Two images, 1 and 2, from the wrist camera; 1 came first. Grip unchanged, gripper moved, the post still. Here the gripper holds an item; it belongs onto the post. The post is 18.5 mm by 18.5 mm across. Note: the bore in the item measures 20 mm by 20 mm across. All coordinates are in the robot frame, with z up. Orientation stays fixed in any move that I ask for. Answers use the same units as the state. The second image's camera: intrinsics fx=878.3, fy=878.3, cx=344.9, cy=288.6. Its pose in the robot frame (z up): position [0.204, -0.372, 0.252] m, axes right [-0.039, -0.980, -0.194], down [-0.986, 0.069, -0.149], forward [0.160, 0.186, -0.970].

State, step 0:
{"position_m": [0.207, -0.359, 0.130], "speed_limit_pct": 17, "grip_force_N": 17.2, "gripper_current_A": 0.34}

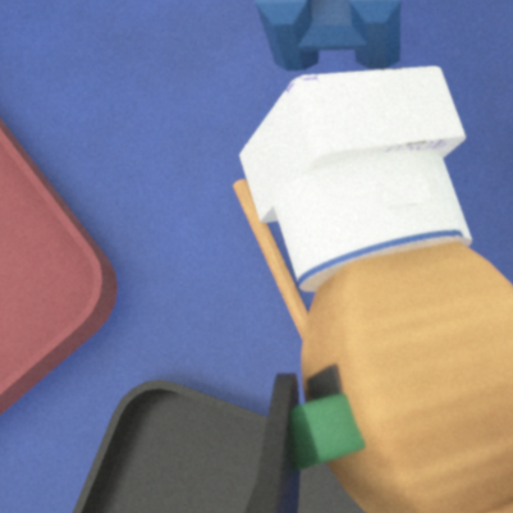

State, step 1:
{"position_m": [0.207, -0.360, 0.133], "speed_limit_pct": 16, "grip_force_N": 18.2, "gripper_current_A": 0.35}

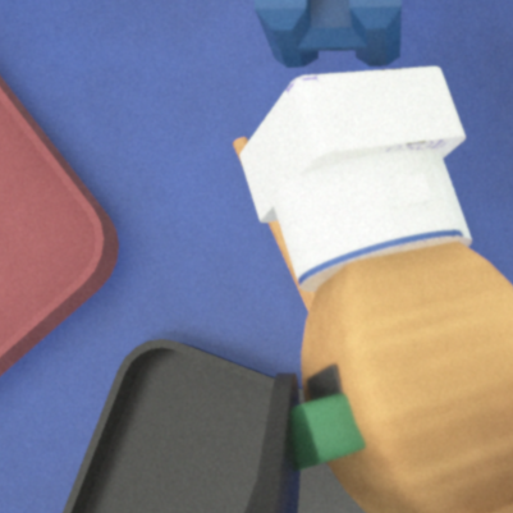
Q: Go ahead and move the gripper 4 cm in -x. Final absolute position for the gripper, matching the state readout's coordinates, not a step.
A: [0.167, -0.360, 0.133]
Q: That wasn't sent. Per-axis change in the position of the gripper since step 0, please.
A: [0.000, -0.001, 0.003]
